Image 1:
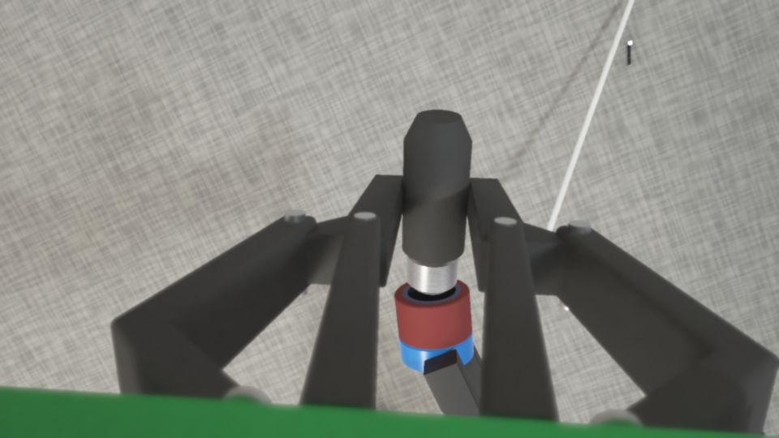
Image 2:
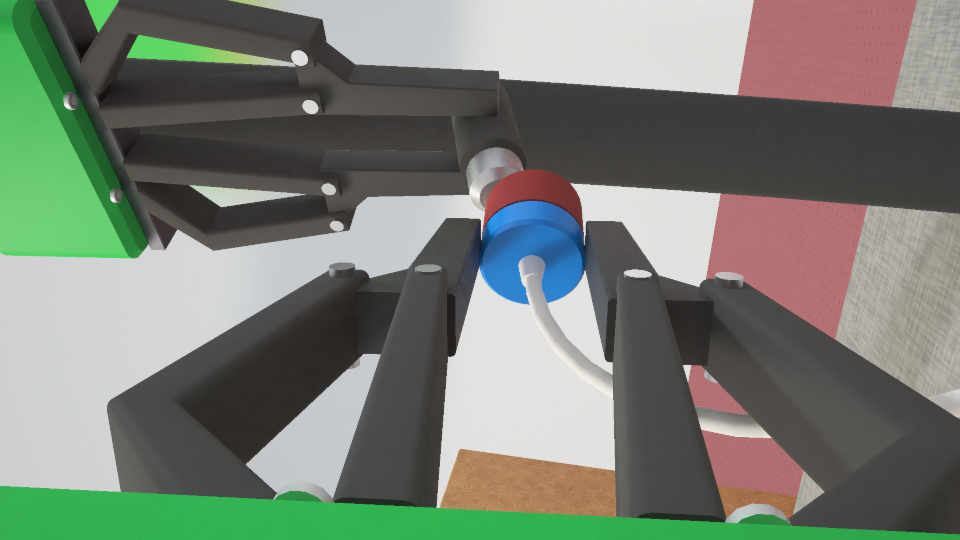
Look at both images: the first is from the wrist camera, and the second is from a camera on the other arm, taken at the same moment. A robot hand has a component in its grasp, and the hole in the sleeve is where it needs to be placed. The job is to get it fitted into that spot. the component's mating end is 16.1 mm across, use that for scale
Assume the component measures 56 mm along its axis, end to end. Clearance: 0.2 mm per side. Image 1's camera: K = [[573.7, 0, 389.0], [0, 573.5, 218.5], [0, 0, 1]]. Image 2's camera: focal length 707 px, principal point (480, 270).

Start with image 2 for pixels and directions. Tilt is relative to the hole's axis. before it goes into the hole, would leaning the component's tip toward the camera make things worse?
no

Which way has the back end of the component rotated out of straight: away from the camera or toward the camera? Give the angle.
Toward the camera, 6°

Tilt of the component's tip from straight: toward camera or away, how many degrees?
Away, 6°

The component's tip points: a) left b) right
b

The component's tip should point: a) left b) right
a

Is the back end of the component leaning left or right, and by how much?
Left, 11°

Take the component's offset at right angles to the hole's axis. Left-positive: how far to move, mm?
-9.3 mm

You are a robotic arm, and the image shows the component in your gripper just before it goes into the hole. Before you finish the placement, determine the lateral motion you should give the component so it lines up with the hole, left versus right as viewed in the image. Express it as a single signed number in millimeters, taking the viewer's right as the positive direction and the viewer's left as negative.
+9.3 mm
